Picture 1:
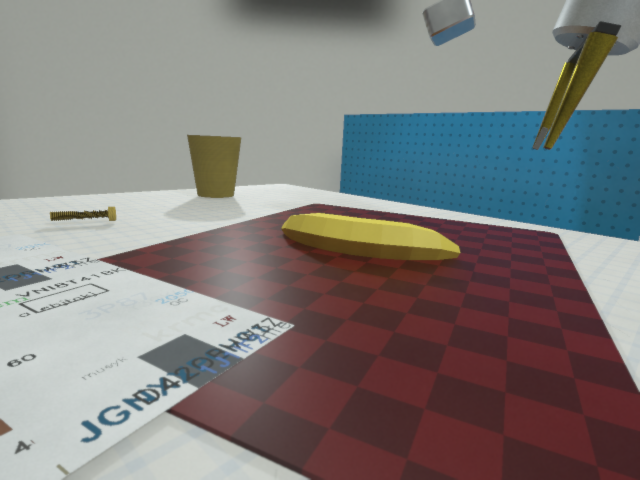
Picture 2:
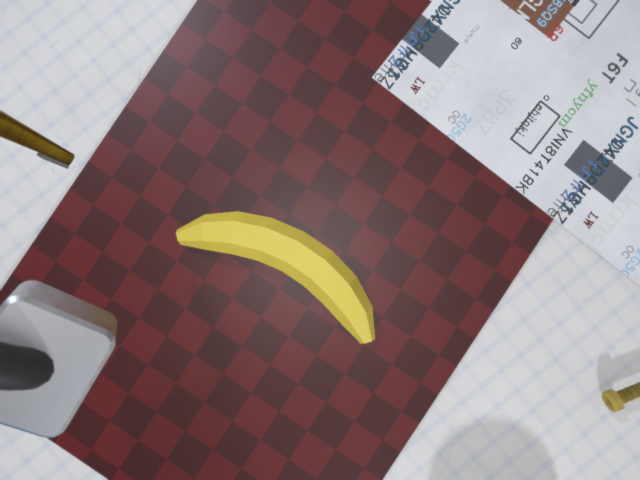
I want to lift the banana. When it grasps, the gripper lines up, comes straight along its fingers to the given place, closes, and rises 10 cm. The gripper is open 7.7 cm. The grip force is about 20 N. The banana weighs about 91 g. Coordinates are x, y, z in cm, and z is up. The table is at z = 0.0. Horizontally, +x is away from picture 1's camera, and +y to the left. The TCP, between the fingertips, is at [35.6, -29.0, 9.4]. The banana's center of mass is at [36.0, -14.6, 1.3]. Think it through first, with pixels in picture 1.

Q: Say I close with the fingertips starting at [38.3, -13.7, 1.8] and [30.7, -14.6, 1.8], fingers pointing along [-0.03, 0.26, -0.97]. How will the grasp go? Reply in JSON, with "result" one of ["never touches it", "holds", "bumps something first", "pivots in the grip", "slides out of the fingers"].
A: Open fingertips: [346, 225] and [365, 247]
Their height above the table: 1.8 cm
Way in: clear.
The fingers overlap it by 1.2 cm from their tips.
They meet a corner or a slope.
That's too steep for friction to hold.
Answer: {"result": "slides out of the fingers"}
